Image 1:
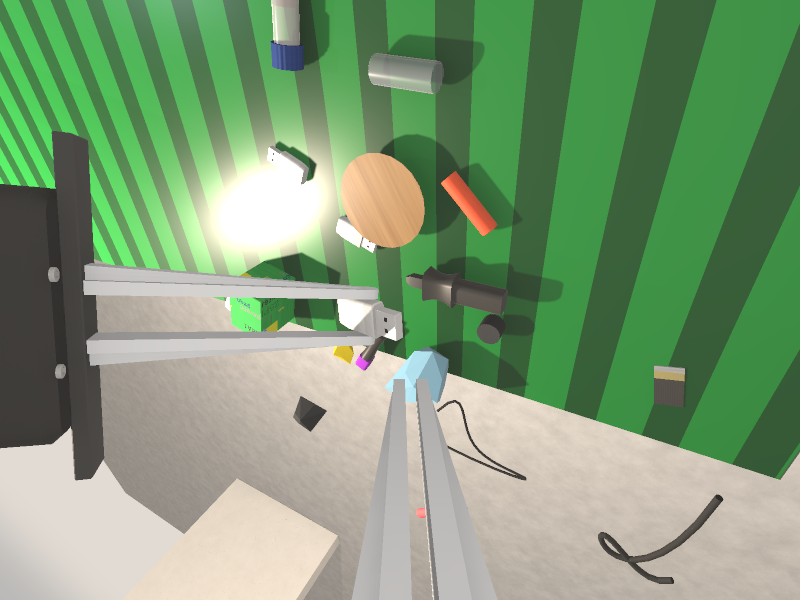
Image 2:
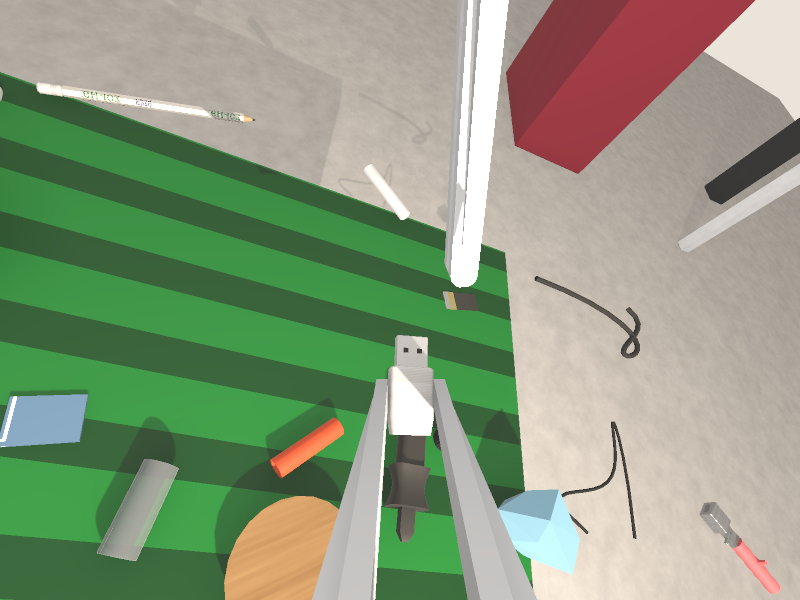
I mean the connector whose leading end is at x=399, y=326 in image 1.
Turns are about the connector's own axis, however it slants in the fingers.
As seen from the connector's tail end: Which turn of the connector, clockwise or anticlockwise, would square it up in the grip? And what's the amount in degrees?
13° anticlockwise

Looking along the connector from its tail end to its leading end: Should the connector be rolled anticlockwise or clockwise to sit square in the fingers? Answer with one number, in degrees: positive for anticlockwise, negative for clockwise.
+13

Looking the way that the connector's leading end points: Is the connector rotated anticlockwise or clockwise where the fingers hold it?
clockwise

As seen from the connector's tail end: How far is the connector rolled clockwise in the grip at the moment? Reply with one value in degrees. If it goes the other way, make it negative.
+13
